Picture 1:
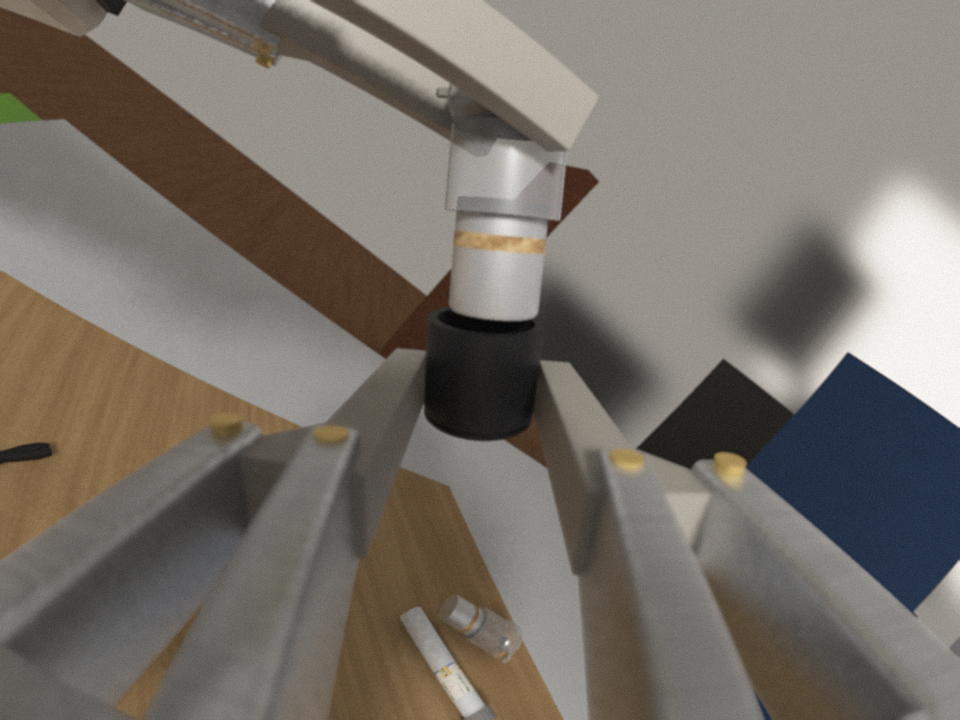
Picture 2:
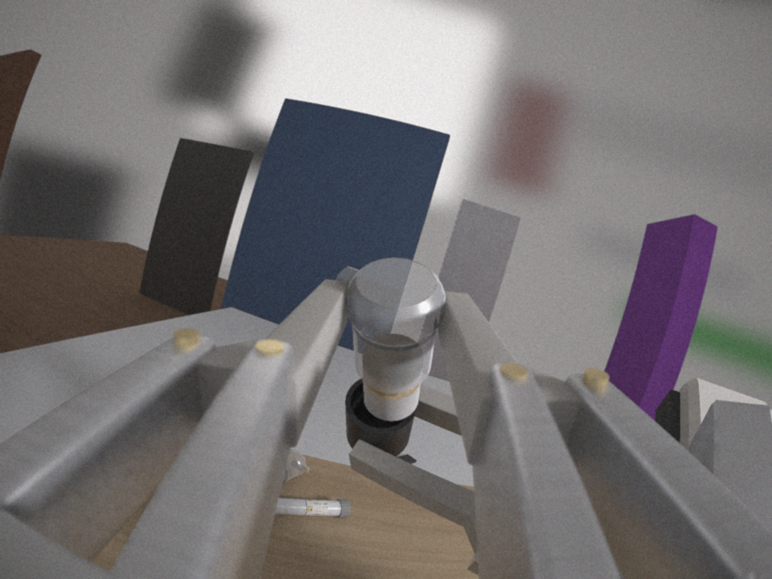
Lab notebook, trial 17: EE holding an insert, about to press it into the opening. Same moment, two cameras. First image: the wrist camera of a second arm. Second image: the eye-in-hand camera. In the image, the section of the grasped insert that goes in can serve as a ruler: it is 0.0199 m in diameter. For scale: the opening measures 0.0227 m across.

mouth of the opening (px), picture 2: (381, 402)
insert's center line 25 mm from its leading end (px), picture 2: (393, 354)
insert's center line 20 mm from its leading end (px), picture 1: (501, 221)
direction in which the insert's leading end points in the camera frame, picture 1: [-0.09, 0.96, 0.28]
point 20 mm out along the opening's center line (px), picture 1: (493, 232)
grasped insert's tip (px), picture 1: (493, 311)
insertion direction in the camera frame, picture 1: [-0.08, 0.94, 0.33]
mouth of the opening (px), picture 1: (486, 319)
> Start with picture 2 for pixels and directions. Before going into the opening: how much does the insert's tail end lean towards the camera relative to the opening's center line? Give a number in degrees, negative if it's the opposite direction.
-2
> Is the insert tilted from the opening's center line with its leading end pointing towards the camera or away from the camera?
towards
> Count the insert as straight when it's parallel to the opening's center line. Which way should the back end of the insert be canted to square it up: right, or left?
It should be canted right.
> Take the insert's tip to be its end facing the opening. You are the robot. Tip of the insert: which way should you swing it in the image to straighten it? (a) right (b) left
b
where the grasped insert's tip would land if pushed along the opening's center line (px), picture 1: (492, 323)
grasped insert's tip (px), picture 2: (391, 399)
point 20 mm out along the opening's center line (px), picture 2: (384, 369)
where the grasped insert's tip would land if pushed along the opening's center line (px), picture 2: (390, 403)
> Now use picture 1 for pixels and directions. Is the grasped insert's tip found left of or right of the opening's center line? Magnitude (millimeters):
1.4 mm right
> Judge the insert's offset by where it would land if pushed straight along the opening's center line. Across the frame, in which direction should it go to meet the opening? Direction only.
left
